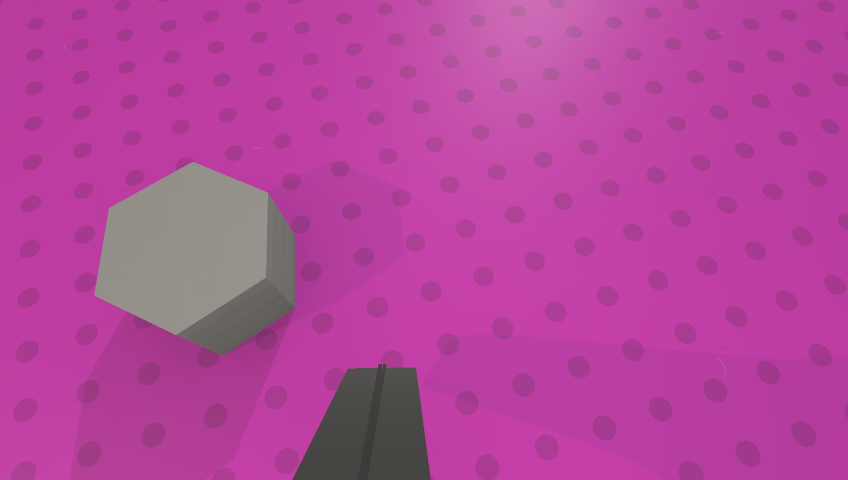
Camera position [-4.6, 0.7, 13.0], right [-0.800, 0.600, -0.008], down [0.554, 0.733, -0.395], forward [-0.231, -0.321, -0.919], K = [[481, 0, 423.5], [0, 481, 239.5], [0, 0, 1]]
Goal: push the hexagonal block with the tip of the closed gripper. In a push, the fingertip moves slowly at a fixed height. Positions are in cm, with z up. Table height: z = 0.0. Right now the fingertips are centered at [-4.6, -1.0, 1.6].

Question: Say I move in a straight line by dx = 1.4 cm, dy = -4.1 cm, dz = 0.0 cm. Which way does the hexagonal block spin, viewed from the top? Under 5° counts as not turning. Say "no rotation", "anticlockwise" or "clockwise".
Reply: no rotation
